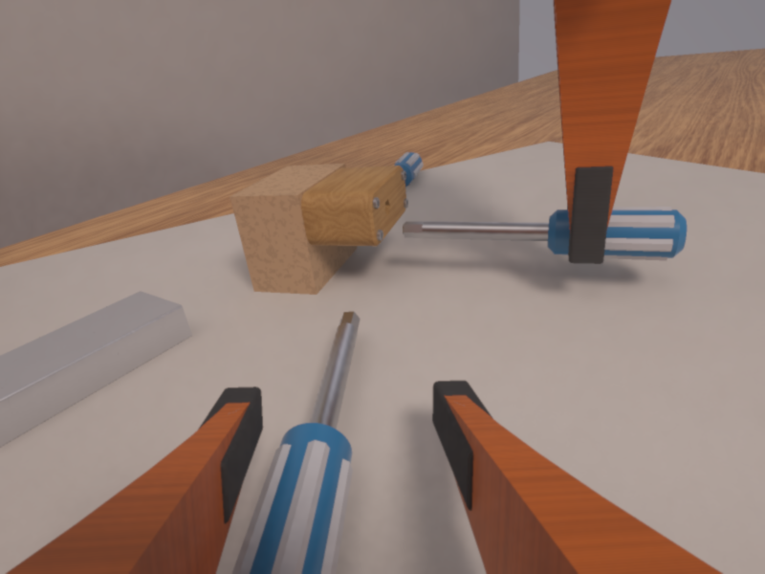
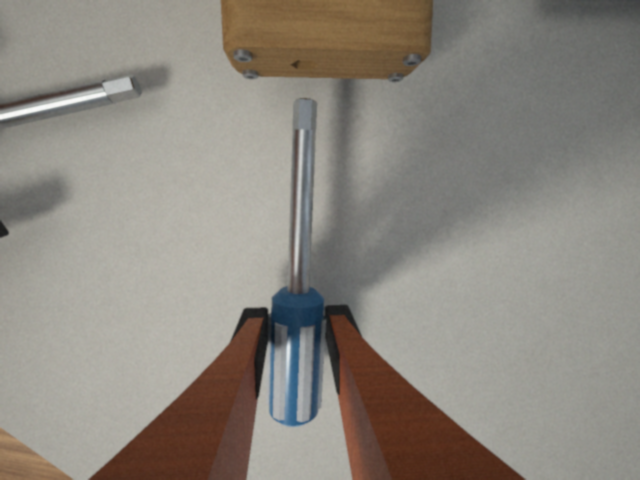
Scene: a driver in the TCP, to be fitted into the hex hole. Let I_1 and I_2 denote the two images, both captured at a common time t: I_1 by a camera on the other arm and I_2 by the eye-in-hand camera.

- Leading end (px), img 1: (404, 229)
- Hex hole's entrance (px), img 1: (387, 208)
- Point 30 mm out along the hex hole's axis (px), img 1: (449, 207)
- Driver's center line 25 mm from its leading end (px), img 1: (455, 230)
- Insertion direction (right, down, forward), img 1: [-0.95, -0.04, 0.31]
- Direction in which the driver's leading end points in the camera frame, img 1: [-0.93, -0.06, 0.35]
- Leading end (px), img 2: (305, 100)
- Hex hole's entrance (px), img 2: (304, 65)
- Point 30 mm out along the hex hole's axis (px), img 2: (305, 167)
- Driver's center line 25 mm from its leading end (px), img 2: (302, 176)
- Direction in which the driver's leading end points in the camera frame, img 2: [0.05, -0.99, -0.16]
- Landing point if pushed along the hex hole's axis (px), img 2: (305, 77)
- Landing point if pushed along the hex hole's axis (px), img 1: (390, 229)
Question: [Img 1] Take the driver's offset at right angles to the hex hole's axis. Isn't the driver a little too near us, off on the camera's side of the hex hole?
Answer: No
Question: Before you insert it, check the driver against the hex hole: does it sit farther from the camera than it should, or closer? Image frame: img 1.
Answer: Farther
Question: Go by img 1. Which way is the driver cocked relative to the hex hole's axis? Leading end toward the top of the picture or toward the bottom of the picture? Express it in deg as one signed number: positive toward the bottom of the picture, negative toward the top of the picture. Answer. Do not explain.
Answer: -1
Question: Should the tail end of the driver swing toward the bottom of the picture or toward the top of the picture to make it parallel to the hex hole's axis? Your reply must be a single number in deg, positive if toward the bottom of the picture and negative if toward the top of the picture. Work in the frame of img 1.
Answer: -1
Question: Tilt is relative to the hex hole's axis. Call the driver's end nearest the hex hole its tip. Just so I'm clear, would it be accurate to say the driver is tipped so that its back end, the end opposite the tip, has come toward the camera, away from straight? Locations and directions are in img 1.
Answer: Yes
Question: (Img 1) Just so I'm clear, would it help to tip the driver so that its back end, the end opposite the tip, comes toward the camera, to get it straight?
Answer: No
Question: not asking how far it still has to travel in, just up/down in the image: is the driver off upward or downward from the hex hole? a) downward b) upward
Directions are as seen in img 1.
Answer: a
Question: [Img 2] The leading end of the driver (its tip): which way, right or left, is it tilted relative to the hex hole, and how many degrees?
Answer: Right, 3°
